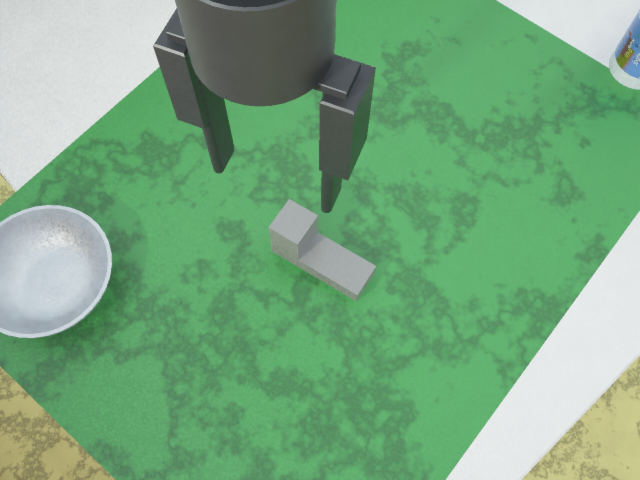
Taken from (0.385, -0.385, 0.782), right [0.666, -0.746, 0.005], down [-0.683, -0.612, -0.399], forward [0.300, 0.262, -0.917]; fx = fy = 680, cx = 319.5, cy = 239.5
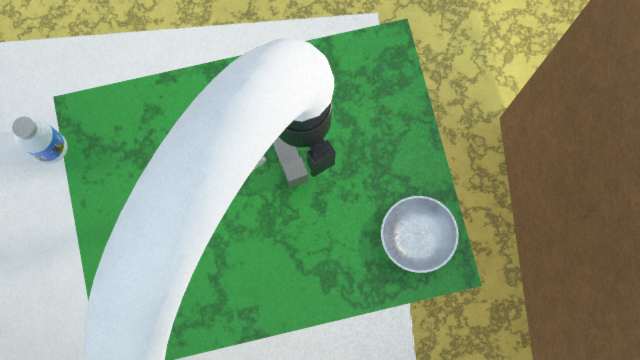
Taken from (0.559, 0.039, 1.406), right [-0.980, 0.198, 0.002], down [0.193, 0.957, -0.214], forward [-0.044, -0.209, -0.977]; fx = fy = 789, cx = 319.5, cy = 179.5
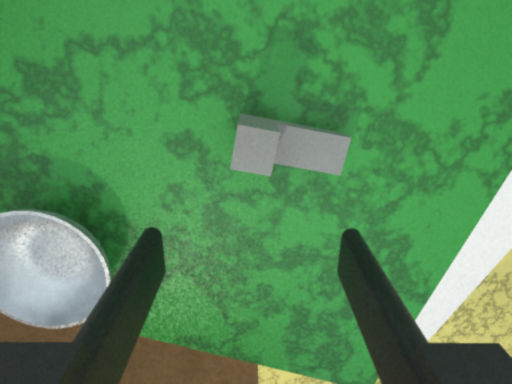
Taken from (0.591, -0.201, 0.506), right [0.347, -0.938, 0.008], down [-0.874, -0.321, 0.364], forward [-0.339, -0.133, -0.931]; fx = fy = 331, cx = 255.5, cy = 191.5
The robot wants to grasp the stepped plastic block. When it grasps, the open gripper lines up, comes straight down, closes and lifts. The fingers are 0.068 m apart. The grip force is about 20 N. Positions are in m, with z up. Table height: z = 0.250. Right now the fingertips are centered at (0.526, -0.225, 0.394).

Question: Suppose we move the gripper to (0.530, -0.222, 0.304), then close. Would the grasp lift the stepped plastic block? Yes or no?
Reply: No
